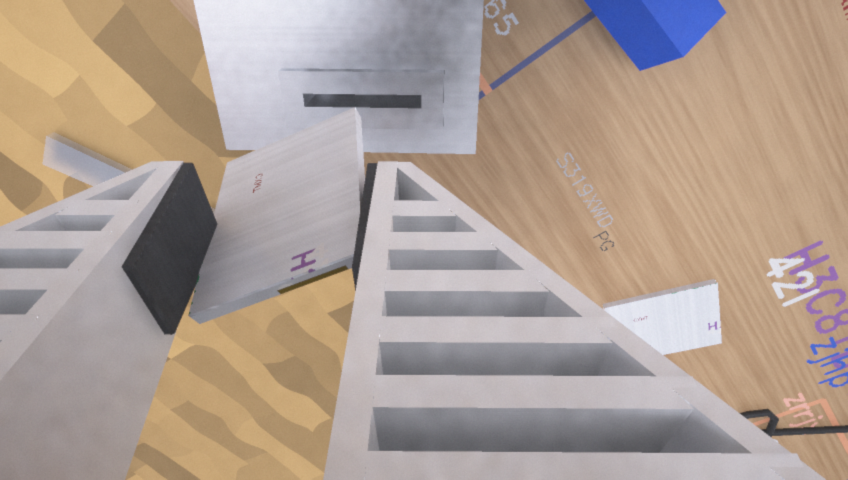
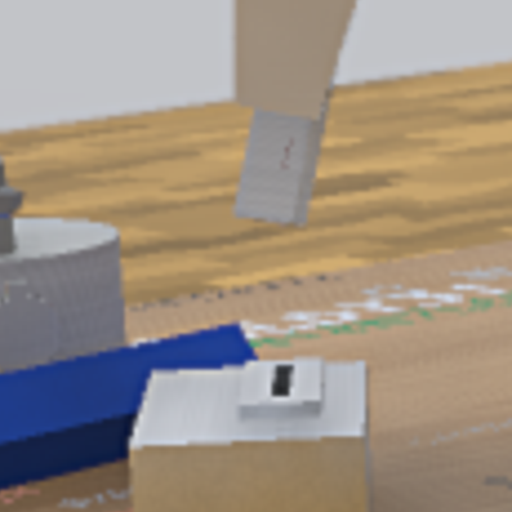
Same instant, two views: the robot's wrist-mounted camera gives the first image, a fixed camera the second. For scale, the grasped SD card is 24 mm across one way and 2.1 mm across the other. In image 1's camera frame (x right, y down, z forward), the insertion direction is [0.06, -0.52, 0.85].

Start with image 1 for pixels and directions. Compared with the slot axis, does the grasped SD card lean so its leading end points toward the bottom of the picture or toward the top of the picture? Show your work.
Leading end at [292, 139]
30 mm back along its center line: [278, 277]
If it were straight, that would be at [219, 230]
The difference has a component of 53.4 px toward the bottom of the picture
At about 7.23 px/mm, that's 53.4 / 7.23 = 7.4 mm
Its tail end leans asin(7.4 / 30) = 14° that way, so its leading end points toward the top of the picture
Final answer: Up
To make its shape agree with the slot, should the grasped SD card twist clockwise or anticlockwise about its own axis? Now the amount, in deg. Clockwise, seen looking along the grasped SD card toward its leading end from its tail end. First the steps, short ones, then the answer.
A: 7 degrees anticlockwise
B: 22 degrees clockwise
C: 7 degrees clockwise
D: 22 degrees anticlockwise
Across its leading end, its midline runs from [231, 166] to [358, 111]
Matched to the slot, that would run from [218, 144] to [365, 135]
So it's rolled about 22° anticlockwise
Final answer: B
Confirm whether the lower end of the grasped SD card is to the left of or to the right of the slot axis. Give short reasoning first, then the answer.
Leading end at [292, 139], slot at [362, 101]
Gap along the axis ≈ 24.7 mm
Pushed straight in, it lands at [326, 98]
Its miss has a component of 35.8 px to the left
Scale that way ≈ 4.77 px/mm
Offset = 35.8 / 4.77 = 7.5 mm
Final answer: Left
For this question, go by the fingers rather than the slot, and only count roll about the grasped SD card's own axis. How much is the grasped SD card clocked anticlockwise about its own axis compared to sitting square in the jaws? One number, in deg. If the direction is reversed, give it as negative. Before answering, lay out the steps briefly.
Across its leading end, its midline runs from [231, 166] to [358, 111]
Square in the fingers, that would run from [218, 145] to [365, 134]
So it's rolled about 22° anticlockwise
Final answer: 22
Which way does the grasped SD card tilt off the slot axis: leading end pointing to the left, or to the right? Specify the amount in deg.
Left, 10 degrees
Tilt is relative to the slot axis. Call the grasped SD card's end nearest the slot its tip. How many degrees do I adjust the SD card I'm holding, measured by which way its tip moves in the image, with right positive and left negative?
10°
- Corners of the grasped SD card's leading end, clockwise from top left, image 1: [227, 161], [355, 106], [361, 116], [235, 170]
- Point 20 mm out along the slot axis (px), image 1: [343, 133]
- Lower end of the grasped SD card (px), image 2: [268, 221]
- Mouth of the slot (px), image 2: [282, 380]
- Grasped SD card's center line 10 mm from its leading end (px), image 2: [281, 153]
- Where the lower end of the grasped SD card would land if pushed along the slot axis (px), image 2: [278, 390]
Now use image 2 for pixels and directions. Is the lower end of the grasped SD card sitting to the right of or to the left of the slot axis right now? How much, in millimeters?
Left, 0.7 mm
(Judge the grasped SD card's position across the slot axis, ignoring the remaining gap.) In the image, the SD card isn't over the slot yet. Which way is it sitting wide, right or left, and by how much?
Left, 0.7 mm
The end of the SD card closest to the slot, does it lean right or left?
It leans left.
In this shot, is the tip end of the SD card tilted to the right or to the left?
It's tilted to the left.
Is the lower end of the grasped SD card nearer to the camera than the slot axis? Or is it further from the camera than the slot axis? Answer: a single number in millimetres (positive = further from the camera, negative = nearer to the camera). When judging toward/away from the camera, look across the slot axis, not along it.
-7.5
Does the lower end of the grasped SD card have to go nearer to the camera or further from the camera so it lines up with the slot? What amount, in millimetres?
Further, 7.5 mm
